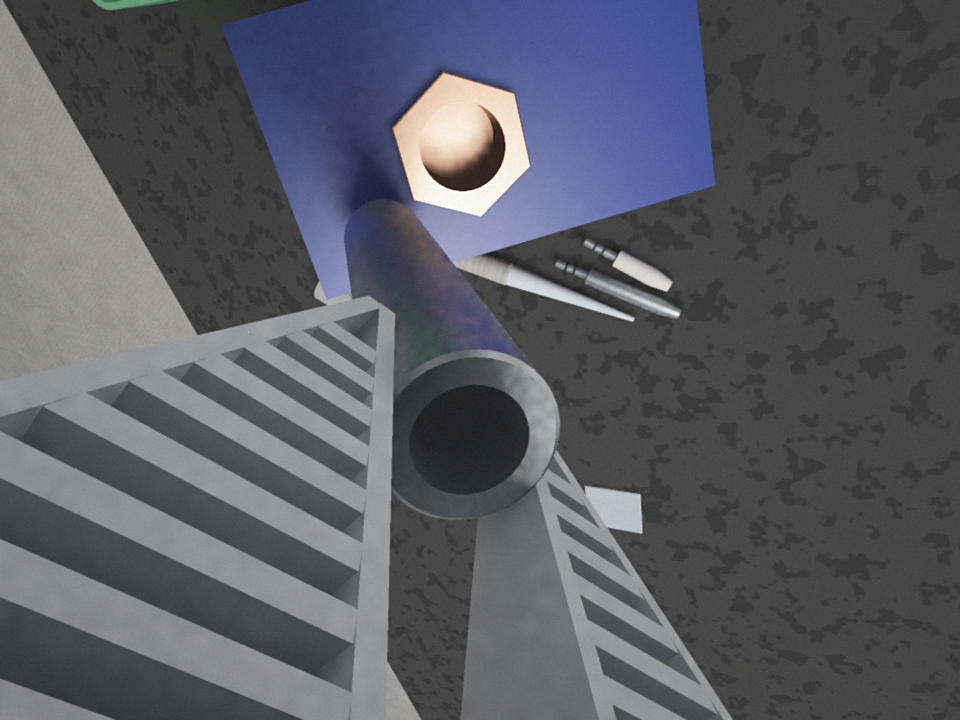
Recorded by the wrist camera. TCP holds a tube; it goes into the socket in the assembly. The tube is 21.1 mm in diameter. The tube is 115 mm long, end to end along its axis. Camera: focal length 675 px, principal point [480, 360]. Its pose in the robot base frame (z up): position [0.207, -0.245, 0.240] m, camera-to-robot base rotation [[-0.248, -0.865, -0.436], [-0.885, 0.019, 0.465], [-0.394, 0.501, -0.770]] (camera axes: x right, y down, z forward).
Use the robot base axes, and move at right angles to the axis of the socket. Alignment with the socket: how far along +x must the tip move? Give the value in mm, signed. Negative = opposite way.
15.0

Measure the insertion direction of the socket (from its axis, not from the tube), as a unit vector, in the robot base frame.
[0.00, 0.54, -0.84]

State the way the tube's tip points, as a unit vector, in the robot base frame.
[-0.04, 0.60, -0.80]

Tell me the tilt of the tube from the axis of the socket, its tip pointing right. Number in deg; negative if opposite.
-3.9

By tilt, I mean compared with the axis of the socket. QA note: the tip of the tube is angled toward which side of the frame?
Left

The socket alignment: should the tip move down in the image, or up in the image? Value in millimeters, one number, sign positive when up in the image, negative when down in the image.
21.4

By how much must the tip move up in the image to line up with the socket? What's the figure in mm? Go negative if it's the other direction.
21.4

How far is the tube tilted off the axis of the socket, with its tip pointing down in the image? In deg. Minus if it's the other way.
3.2

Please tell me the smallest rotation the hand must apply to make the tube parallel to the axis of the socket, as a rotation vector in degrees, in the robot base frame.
[-5, -2, -1]
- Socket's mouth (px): [463, 147]
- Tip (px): [384, 239]
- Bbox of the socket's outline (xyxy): [419, 101, 505, 191]
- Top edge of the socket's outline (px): [462, 101]
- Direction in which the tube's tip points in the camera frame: [-0.21, -0.36, 0.91]

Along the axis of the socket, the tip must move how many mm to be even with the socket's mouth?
Can't tell exactly from nearly end-on: probably 3 to 24 mm. A side view would settle it.
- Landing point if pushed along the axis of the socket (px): [383, 228]
